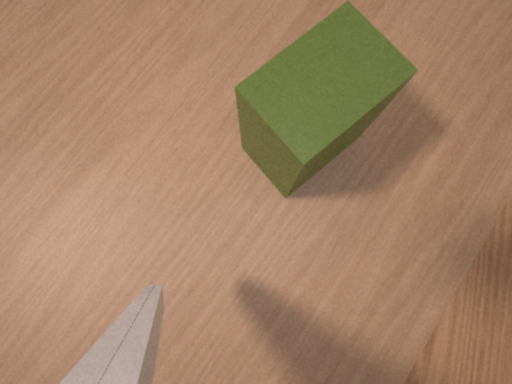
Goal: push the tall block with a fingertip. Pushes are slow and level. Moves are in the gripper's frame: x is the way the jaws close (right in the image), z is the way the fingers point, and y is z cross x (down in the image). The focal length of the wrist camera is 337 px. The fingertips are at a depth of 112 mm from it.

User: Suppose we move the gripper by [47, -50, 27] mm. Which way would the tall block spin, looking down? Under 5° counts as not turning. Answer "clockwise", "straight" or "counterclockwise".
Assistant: straight
